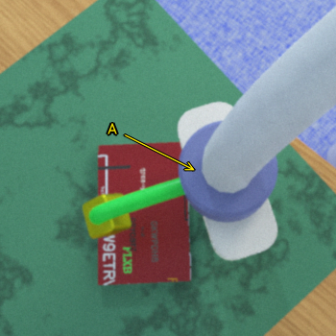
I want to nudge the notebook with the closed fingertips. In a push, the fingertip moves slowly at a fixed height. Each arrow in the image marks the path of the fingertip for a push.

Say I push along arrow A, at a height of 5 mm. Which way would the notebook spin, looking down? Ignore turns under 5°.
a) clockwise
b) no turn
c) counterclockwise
a
